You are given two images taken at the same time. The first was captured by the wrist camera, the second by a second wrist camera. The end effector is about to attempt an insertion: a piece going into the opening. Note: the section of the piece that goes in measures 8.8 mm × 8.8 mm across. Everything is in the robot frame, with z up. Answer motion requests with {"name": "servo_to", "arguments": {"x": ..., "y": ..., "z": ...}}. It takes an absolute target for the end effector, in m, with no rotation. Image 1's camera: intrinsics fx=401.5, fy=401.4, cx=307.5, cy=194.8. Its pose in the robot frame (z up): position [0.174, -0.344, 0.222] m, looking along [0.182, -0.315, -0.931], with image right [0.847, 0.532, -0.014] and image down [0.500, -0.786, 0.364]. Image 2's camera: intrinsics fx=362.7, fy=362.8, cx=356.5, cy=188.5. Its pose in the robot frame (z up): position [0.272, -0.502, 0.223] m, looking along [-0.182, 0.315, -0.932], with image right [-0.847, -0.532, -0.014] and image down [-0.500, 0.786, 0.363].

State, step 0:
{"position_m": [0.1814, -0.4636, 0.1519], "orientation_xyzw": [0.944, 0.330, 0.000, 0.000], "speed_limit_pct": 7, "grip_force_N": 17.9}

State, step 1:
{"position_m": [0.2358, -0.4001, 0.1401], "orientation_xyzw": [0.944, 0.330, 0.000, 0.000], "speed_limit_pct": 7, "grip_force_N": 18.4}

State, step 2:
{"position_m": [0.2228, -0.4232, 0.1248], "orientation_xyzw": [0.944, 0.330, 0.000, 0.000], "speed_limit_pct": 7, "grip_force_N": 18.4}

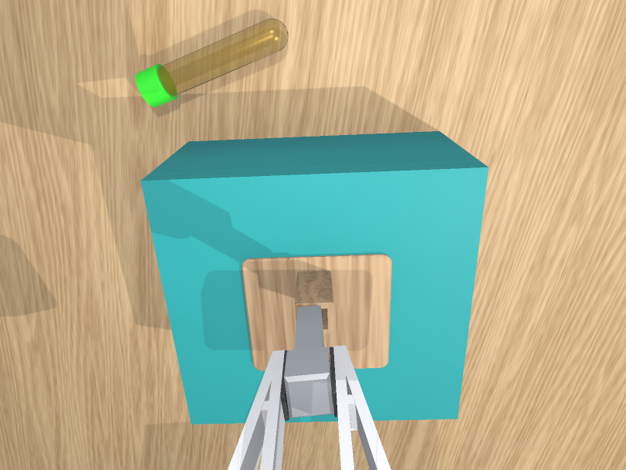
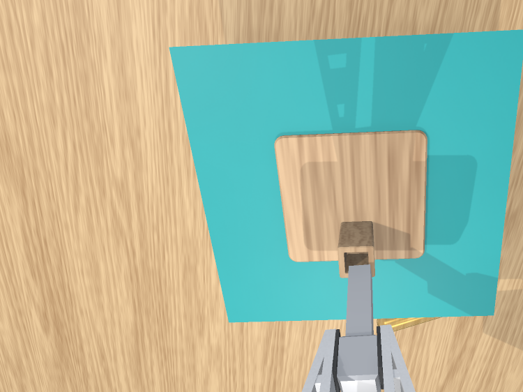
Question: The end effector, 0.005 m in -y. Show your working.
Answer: Now at [0.2228, -0.4232, 0.1248]
Move by [0.0000, -0.0050, 0.0000]
x: 0.2228 + 0.0000 = 0.2228
y: -0.4232 - 0.0050 = -0.4282
z: 0.1248 + 0.0000 = 0.1248
=> {"name": "servo_to", "arguments": {"x": 0.2228, "y": -0.4282, "z": 0.1248}}
